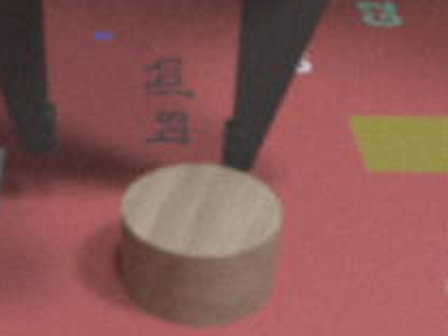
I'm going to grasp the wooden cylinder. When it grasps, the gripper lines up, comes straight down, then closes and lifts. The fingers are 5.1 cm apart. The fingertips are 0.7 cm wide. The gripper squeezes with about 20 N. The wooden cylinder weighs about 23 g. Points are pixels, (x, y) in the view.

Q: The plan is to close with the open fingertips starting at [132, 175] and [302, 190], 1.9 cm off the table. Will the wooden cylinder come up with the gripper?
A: No
